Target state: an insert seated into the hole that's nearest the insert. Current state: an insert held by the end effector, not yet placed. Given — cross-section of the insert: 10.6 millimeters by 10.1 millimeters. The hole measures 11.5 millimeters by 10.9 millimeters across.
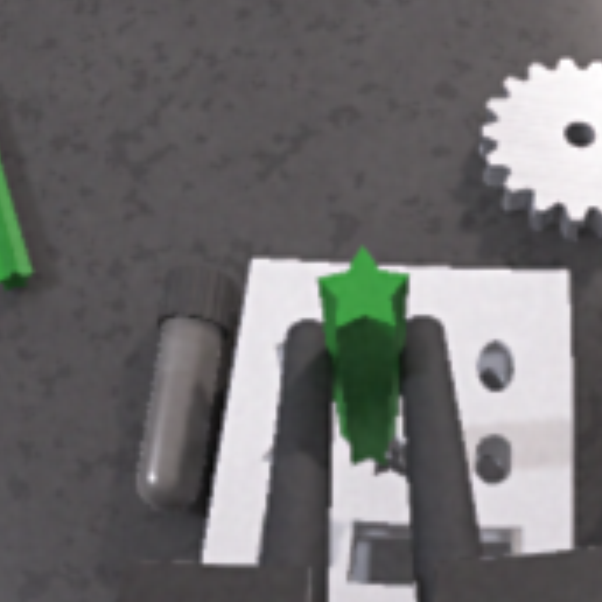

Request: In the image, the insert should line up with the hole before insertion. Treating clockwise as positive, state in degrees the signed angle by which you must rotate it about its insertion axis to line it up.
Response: +6.4°

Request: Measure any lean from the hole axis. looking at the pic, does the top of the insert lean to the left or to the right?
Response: right

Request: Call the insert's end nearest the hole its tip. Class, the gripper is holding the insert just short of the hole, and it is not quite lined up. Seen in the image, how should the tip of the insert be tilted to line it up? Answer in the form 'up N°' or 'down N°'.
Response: down 2.1°

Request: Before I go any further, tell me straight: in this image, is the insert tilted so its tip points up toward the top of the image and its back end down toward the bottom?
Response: Yes

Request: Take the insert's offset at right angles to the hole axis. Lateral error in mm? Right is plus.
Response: -4.2 mm
